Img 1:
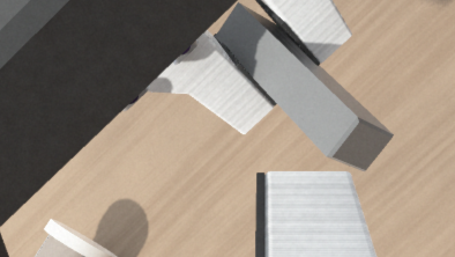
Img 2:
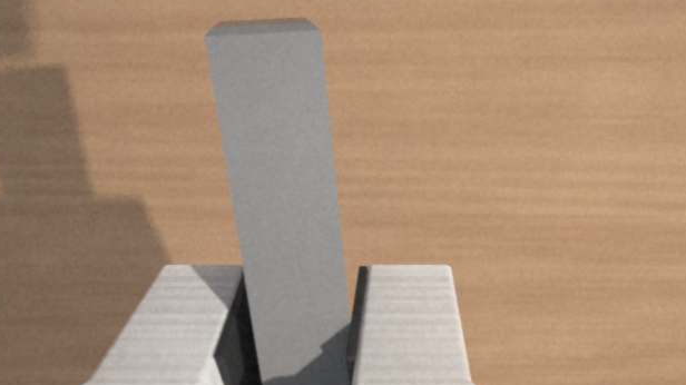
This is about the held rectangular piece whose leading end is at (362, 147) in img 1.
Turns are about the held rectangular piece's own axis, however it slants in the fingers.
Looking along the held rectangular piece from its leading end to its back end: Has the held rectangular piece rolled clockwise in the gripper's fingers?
No
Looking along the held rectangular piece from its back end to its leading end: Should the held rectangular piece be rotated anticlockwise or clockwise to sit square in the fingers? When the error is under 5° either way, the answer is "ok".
Anticlockwise
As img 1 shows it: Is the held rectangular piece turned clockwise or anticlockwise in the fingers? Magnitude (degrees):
14° anticlockwise
